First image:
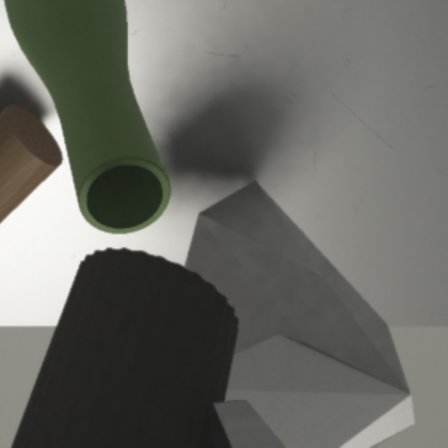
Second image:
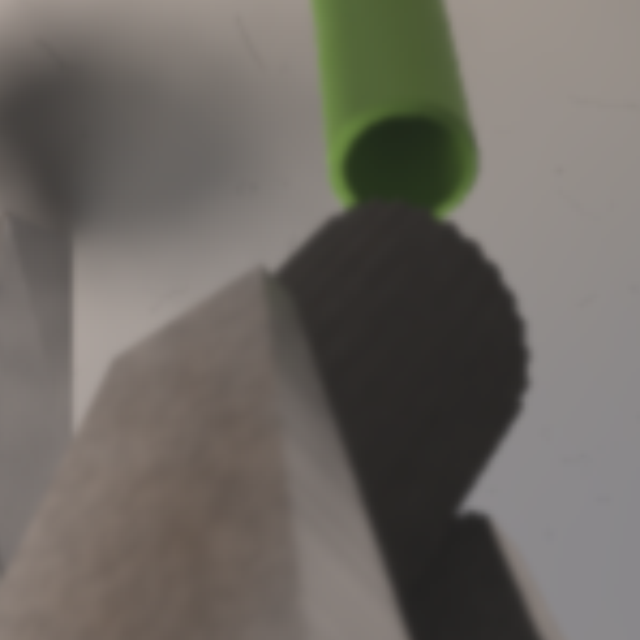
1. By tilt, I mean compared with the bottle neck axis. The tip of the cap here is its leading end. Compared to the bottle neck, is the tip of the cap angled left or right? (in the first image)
Right.
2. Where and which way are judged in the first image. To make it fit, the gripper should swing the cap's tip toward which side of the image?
Left
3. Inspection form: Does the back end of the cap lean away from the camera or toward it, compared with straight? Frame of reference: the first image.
The back end leans 11° away from the camera.
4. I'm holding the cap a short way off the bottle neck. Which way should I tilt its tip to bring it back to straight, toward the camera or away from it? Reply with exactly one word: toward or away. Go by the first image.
away
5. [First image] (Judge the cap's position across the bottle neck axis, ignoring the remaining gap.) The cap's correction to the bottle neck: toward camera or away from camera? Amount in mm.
Toward camera, 1.6 mm.
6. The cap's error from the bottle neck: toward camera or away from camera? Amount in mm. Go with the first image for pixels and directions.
Away from camera, 1.6 mm.
